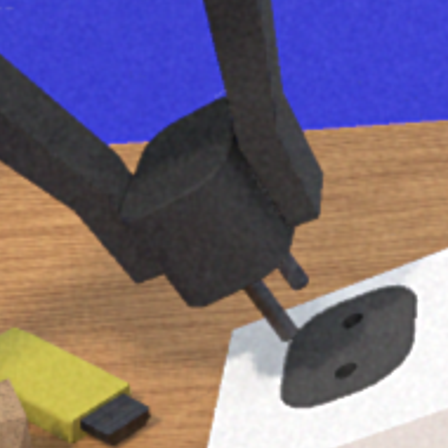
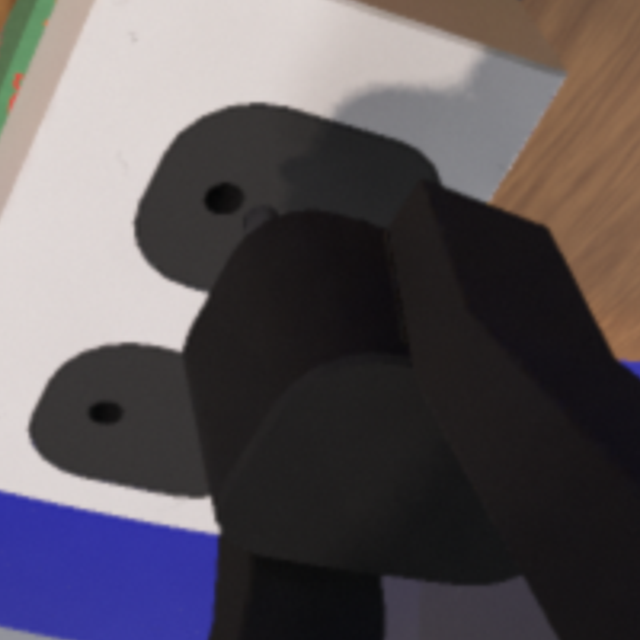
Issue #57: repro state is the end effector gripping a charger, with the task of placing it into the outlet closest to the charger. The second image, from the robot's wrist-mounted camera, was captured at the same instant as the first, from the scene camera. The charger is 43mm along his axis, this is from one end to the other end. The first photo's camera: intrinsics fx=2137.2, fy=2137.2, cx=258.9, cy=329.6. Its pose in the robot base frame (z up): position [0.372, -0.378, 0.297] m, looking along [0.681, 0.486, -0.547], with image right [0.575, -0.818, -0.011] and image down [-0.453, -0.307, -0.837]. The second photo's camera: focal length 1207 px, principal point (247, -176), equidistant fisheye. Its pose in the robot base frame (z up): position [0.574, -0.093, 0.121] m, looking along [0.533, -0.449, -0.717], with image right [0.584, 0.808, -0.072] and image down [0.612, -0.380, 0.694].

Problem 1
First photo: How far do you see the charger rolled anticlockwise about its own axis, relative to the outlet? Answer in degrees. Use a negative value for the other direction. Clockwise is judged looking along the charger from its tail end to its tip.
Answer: -2
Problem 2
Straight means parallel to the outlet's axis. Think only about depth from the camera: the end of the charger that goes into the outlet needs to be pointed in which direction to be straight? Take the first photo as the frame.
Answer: Away from the camera
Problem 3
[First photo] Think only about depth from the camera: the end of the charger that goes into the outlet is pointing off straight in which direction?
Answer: Toward the camera
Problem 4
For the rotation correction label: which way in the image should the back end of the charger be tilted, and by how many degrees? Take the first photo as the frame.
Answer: Right, 6°
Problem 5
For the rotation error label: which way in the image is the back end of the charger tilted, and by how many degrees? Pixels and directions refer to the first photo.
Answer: Left, 6°
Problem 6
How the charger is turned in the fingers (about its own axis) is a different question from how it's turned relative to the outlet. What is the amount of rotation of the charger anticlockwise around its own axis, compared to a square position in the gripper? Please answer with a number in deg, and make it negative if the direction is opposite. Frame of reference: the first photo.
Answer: 0
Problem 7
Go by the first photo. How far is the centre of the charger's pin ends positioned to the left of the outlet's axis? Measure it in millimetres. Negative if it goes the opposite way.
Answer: 6
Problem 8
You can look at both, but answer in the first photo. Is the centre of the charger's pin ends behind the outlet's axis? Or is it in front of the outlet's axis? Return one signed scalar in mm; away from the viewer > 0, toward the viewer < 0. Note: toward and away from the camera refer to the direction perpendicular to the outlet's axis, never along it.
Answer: 2
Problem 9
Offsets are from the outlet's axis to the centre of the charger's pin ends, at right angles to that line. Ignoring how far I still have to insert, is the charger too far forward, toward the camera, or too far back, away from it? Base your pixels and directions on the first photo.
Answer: It's too far back.
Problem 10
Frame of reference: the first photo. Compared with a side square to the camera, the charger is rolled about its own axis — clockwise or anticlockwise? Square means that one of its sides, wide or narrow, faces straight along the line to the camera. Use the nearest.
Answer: Clockwise
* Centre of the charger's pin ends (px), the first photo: (296, 310)
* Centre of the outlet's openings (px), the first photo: (348, 345)
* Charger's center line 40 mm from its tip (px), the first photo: (189, 165)
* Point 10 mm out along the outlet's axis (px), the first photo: (327, 308)
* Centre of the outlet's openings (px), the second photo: (290, 217)
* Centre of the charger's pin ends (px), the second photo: (330, 240)
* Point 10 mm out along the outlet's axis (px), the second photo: (303, 266)
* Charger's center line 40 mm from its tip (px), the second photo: (426, 466)
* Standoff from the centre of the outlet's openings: 12 mm
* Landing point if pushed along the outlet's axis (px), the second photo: (313, 181)
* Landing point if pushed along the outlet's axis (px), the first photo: (322, 354)
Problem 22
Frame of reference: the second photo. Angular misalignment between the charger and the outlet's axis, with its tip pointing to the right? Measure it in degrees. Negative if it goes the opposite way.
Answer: -4
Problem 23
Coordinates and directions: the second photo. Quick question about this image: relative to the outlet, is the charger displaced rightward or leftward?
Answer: It's displaced rightward.
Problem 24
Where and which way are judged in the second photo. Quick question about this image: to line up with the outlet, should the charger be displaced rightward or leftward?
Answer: It should be displaced leftward.
